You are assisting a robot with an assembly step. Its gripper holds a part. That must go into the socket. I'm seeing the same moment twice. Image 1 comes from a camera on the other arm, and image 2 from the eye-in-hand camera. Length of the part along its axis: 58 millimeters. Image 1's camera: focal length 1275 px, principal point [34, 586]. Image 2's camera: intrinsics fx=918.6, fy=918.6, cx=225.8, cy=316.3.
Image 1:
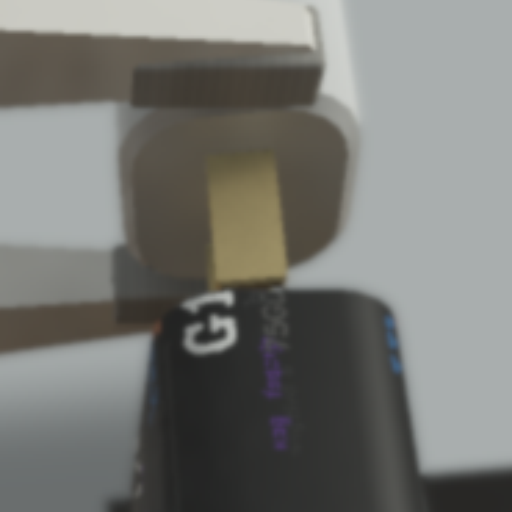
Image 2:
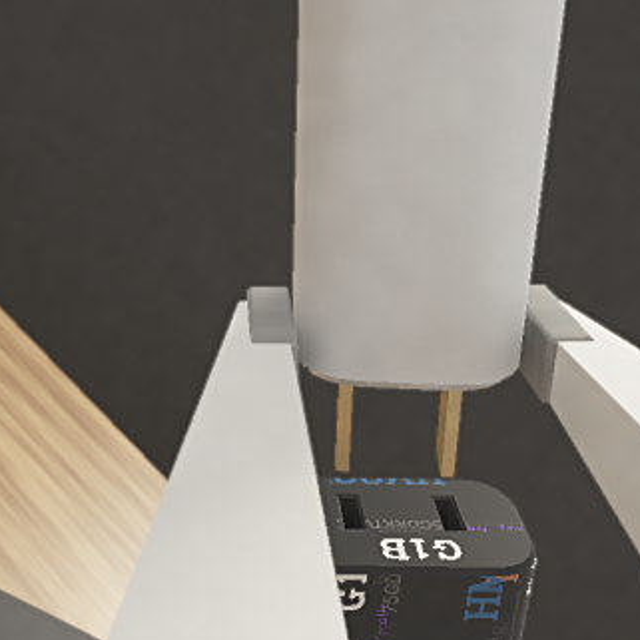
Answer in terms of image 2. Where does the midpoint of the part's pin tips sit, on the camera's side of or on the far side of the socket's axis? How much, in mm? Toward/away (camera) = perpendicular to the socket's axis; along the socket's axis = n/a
Camera's side, 1 mm
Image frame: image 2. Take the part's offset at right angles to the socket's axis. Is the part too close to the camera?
Yes.
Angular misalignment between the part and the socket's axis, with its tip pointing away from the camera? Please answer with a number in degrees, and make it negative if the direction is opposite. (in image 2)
0
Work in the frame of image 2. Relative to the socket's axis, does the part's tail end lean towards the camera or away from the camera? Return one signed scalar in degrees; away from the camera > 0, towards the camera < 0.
0
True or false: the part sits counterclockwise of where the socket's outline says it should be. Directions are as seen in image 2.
False.
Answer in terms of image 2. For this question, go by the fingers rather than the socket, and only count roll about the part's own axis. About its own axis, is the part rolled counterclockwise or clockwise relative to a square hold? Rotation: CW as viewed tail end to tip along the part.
Clockwise
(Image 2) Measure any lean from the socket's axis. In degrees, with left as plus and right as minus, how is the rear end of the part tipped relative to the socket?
+2°
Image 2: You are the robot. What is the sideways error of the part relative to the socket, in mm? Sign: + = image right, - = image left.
-1 mm
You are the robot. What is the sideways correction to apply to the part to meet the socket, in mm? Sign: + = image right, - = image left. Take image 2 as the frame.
+1 mm
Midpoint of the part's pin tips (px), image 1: [249, 329]
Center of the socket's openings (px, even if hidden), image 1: [271, 392]
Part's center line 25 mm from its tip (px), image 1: [231, 131]
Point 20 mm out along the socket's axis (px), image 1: [252, 216]
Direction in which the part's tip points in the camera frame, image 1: [0.00, 0.90, -0.43]
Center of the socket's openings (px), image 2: [399, 511]
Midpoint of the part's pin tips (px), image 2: [392, 463]
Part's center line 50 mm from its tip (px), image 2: [422, 52]
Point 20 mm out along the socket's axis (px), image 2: [414, 374]
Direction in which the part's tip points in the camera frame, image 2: [0.01, 0.93, 0.38]
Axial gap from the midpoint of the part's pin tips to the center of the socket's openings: 8 mm
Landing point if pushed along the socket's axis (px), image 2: [387, 516]
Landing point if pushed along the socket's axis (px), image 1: [257, 402]
